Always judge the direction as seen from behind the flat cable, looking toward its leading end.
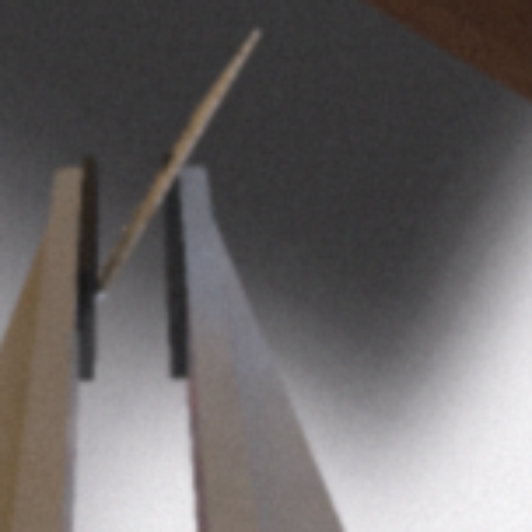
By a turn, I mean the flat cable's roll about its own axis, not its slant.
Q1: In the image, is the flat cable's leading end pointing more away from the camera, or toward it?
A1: Away
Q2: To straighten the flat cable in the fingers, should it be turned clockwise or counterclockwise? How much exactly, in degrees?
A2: Counterclockwise, 32 degrees
